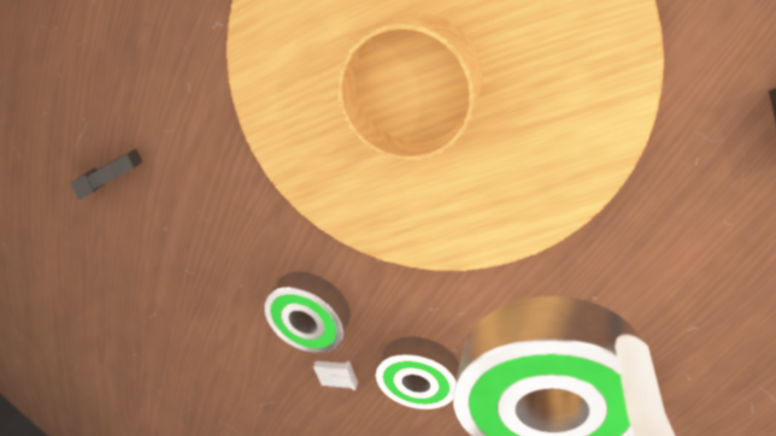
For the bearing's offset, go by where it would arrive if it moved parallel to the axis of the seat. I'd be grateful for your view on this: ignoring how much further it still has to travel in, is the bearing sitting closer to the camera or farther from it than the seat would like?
farther

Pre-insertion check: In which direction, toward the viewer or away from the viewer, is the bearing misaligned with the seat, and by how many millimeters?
Away from the viewer, 29 mm

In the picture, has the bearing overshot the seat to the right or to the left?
It has overshot to the right.

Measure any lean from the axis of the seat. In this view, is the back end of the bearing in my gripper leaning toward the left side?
Yes

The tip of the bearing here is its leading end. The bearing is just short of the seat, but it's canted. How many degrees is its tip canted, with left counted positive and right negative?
-4°
